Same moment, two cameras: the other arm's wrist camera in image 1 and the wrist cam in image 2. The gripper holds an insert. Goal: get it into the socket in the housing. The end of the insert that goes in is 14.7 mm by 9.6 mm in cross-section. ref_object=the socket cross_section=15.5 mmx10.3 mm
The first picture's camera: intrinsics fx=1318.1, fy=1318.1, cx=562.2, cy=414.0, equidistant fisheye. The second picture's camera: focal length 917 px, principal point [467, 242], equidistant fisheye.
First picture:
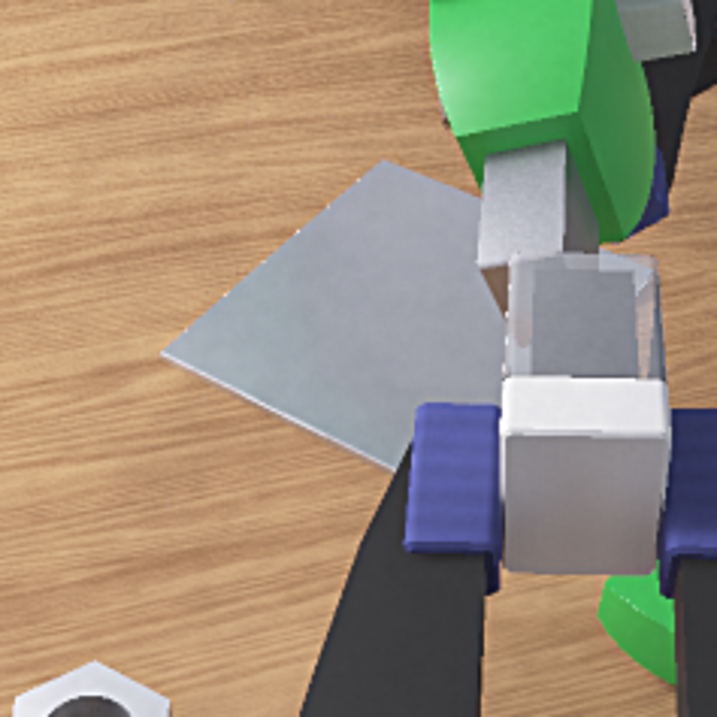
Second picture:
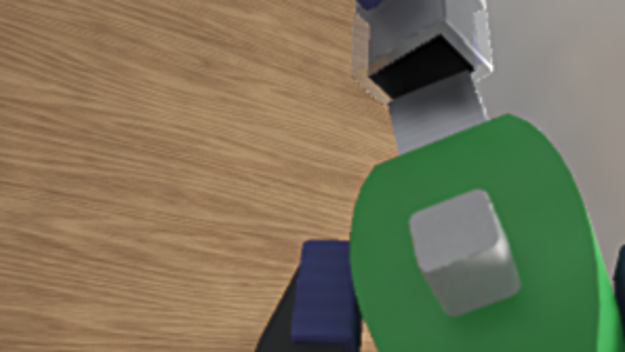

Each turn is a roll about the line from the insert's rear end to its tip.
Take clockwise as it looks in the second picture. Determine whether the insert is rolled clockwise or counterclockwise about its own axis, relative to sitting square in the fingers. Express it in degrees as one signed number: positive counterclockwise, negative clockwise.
19
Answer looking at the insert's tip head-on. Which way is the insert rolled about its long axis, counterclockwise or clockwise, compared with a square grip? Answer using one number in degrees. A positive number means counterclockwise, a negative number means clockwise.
-19
